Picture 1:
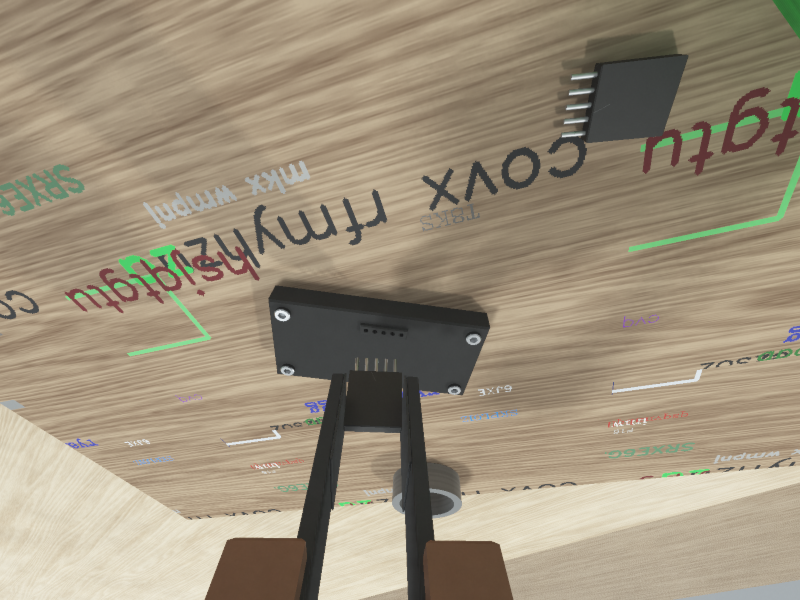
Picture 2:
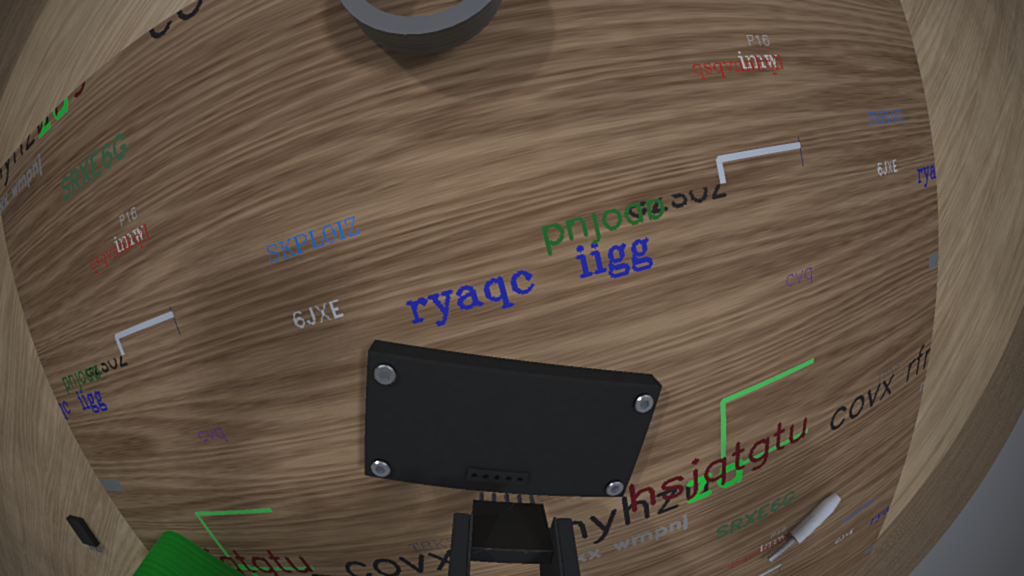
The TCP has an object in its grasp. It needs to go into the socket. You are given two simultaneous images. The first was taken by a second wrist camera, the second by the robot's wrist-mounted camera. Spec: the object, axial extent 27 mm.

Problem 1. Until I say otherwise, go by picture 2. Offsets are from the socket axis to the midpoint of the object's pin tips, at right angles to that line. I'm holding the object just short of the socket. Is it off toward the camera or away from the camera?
It's off toward the camera.
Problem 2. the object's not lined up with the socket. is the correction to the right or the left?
to the left
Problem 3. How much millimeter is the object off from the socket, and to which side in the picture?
2.1 mm to the right
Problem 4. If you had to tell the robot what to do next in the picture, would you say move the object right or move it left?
I'd say move it left.
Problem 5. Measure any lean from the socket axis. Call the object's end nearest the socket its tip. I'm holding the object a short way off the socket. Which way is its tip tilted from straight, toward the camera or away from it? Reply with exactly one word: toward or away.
away
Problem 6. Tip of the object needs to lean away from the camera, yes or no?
No
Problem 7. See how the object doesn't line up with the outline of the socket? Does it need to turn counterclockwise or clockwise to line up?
clockwise
